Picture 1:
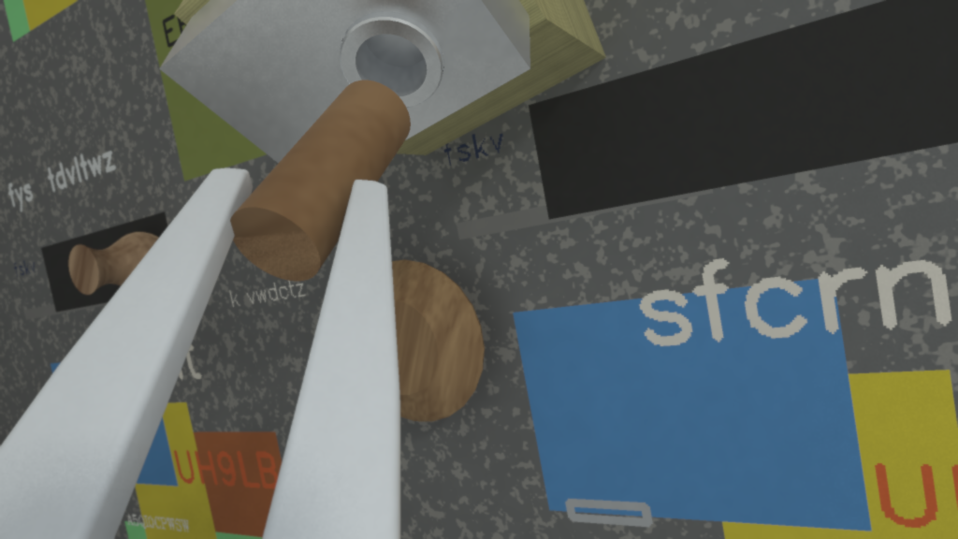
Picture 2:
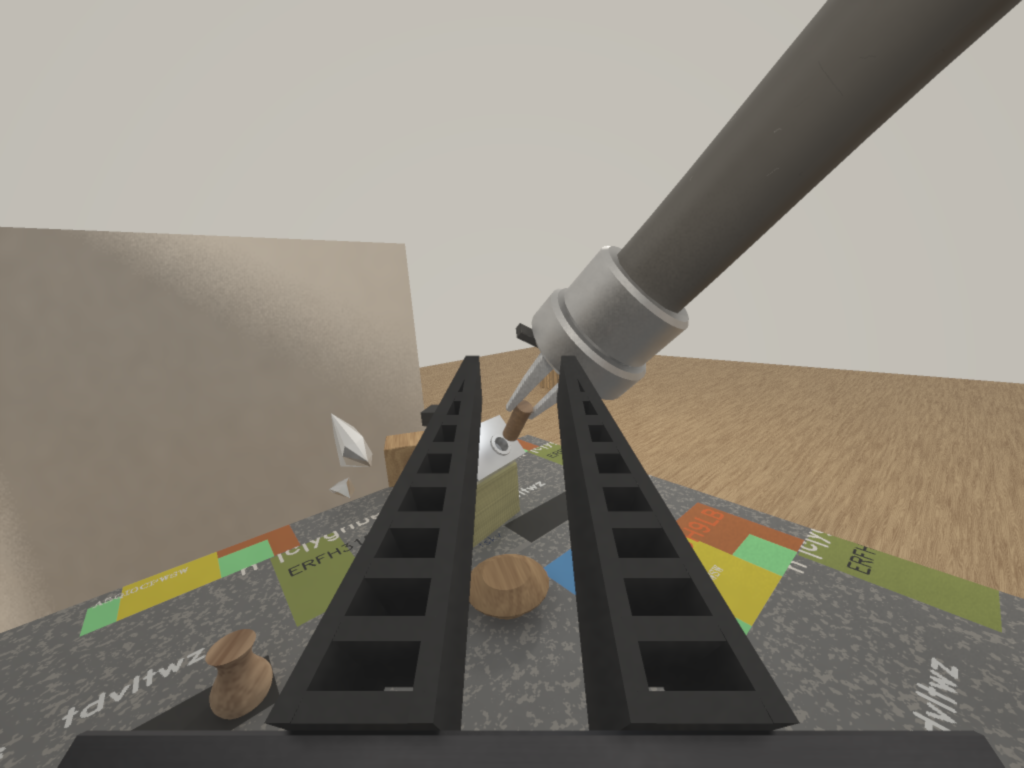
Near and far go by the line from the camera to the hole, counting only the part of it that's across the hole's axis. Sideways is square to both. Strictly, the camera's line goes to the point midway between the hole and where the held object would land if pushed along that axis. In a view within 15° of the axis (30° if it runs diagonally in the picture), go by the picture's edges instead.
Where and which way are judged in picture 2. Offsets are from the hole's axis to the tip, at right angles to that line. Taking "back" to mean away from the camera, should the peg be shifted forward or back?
back
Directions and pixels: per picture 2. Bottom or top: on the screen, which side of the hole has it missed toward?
top
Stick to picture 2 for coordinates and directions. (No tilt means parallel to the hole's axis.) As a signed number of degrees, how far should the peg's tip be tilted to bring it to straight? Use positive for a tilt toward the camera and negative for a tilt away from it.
+5°
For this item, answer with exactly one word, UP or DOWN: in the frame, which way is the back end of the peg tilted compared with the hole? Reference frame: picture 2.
UP
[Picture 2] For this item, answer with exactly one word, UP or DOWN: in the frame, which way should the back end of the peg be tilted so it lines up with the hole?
DOWN
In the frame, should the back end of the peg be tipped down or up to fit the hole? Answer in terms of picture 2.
down
